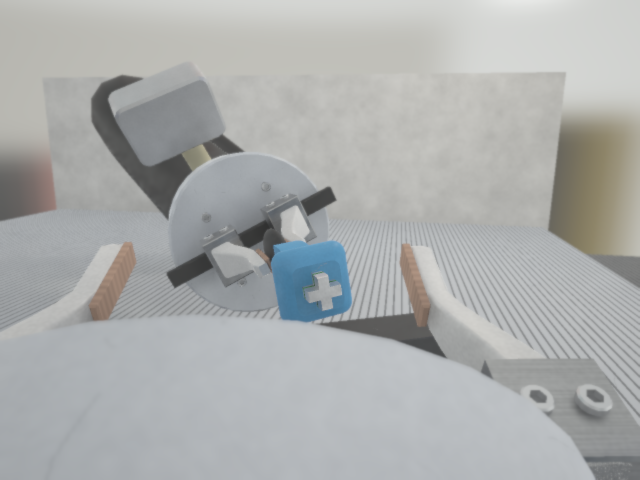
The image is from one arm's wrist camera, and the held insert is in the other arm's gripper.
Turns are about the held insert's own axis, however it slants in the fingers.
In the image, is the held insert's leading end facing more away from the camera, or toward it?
Toward

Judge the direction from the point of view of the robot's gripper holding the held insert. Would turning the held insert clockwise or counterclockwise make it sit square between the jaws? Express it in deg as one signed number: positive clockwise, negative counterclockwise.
17

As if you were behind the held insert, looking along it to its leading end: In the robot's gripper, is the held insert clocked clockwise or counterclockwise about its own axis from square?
Counterclockwise

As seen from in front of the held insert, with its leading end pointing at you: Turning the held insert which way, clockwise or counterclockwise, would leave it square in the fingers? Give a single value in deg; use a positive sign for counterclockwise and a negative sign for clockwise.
17
